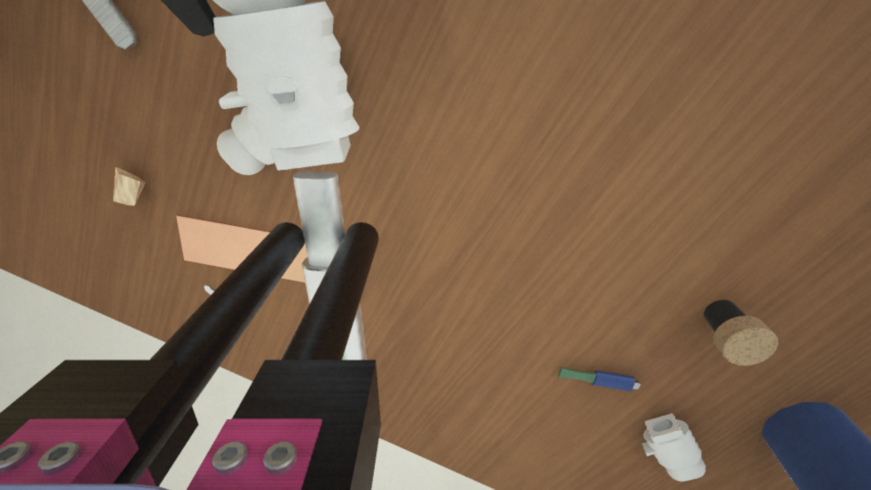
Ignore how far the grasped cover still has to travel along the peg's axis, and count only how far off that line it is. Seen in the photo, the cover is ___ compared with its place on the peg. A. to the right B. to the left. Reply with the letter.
A
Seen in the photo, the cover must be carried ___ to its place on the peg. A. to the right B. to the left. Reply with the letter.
B
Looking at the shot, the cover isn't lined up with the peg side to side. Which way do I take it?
Left
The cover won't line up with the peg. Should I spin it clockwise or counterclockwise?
Spin it 10° clockwise.
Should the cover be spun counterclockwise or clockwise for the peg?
Clockwise
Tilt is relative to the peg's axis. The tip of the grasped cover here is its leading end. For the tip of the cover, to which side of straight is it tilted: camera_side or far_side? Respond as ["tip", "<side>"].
["tip", "far_side"]
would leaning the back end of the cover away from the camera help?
yes
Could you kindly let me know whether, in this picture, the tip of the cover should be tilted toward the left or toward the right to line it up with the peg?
The tip should be tilted toward the left.
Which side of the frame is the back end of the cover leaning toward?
Left
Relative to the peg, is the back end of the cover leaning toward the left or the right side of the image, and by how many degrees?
Toward the left side, 8 degrees
